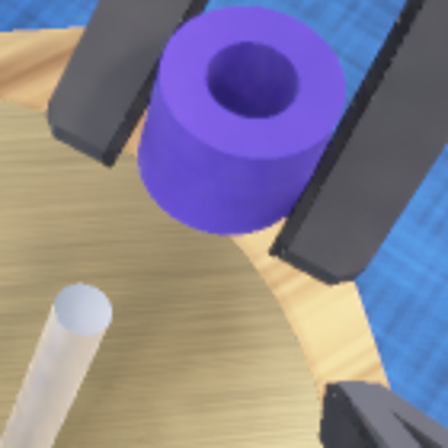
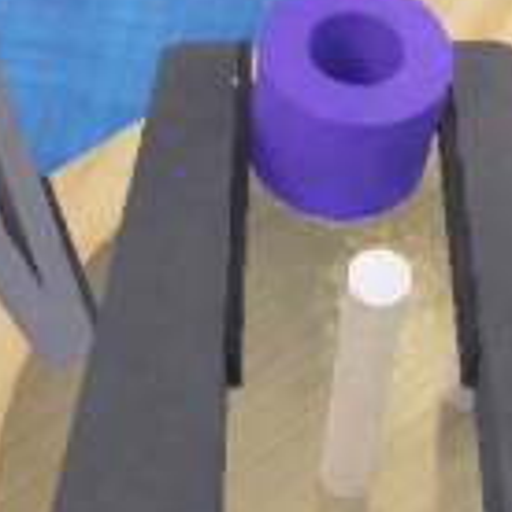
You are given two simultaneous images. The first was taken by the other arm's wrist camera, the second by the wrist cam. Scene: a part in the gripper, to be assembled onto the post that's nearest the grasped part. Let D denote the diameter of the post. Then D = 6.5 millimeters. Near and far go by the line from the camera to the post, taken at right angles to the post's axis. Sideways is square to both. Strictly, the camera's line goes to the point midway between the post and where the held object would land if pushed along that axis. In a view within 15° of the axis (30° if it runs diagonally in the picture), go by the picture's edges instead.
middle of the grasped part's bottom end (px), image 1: (221,163)
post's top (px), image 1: (82,309)
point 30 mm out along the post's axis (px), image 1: (148,156)
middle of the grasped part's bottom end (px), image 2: (336,147)
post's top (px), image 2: (379,277)
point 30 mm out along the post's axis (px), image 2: (406,116)
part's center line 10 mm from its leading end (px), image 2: (351,75)
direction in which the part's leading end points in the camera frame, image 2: [-0.10, 0.61, 0.78]
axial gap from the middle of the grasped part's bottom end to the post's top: 29.8 mm
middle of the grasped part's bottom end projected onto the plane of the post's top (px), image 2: (319,304)
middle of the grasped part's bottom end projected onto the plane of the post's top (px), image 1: (145,314)
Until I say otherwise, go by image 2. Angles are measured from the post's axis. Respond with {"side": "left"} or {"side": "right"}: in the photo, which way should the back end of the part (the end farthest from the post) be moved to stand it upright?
{"side": "left"}
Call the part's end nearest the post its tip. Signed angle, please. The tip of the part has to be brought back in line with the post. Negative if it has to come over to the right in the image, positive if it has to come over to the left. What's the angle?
-3°
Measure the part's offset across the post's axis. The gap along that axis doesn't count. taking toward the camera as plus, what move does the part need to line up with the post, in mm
-4.1 mm
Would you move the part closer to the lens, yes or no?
No
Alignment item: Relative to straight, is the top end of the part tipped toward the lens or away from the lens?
The top end is tipped 5° away from the lens.
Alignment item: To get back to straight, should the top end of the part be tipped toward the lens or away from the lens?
The top end should be tipped 5° toward the lens.
